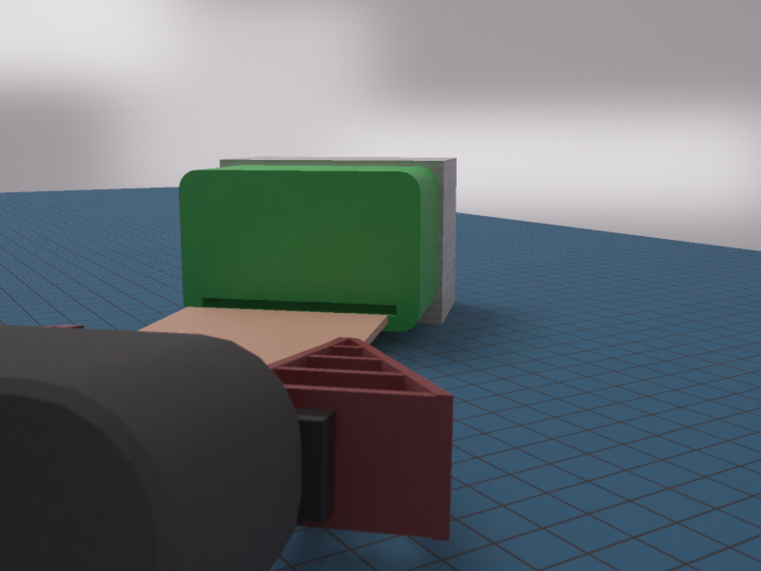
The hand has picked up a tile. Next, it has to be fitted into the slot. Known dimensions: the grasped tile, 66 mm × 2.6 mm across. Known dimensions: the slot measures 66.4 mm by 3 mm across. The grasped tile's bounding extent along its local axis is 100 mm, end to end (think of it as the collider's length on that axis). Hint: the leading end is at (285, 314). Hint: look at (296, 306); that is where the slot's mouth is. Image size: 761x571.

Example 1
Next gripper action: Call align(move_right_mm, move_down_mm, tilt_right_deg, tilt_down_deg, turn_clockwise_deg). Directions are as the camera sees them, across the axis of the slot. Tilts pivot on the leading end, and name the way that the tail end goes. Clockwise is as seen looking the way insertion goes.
align(-0.1, -0.1, 0, 0, 0)
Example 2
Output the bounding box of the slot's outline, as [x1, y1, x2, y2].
[201, 298, 395, 315]
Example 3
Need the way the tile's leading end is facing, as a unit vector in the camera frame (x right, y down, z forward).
[0.19, -0.17, 0.97]
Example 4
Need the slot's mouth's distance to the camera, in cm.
28.6 cm
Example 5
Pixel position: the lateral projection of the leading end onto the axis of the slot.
(285, 314)
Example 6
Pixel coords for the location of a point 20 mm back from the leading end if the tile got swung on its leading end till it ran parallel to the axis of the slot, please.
(265, 328)
